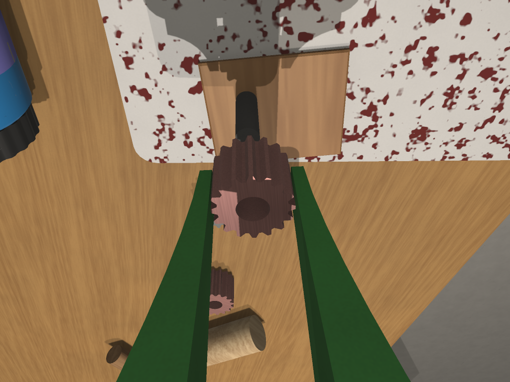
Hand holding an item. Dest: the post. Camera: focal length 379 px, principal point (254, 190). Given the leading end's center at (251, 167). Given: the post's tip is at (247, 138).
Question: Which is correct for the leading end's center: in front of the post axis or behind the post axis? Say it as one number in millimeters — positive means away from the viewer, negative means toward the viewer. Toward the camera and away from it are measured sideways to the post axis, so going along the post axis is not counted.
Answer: -5.4
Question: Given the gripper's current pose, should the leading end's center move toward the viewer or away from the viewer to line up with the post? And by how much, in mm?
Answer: Away, 5.4 mm
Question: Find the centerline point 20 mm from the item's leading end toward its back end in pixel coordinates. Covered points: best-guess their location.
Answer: (252, 208)
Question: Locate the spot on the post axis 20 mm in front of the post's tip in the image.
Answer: (248, 170)
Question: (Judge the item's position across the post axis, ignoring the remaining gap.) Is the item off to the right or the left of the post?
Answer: It's off to the right.
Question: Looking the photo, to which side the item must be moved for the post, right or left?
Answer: Left
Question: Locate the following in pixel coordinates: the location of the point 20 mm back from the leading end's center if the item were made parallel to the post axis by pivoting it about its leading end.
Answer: (252, 208)
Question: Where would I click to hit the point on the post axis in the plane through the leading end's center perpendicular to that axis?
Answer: (248, 179)
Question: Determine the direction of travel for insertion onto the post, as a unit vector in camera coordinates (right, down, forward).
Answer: [-0.03, -0.67, 0.74]
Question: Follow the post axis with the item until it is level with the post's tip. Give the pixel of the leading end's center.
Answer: (249, 127)
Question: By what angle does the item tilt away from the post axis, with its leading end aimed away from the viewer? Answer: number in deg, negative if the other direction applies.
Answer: 0
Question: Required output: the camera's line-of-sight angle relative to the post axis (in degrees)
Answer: 34 degrees
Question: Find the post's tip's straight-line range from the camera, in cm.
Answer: 15.3 cm
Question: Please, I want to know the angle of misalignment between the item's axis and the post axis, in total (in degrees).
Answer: 0 degrees
